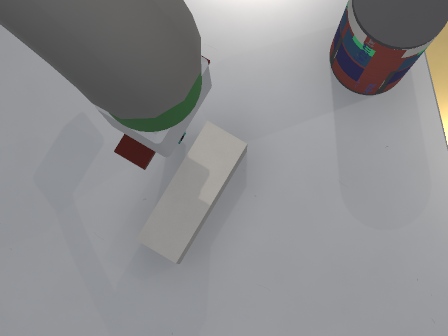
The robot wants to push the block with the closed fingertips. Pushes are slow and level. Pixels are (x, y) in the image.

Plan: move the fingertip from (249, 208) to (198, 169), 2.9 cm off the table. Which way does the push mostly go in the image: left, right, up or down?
left

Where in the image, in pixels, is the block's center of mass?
(193, 193)

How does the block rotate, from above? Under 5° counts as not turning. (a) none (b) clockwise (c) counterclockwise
c
